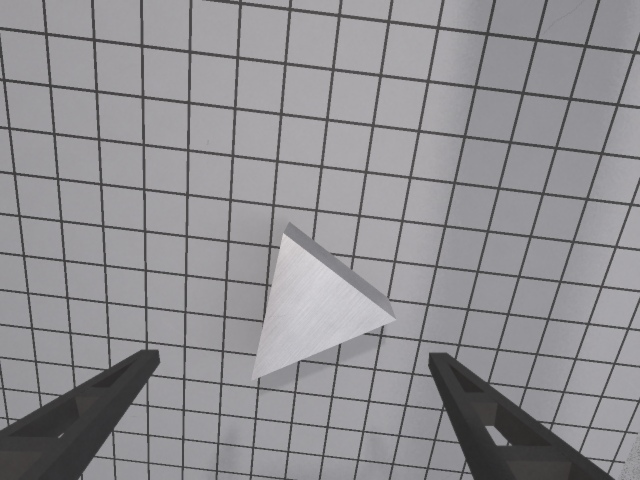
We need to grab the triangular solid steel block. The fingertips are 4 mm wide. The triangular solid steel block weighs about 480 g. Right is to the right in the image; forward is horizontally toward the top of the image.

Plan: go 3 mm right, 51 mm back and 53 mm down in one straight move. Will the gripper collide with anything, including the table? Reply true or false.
false
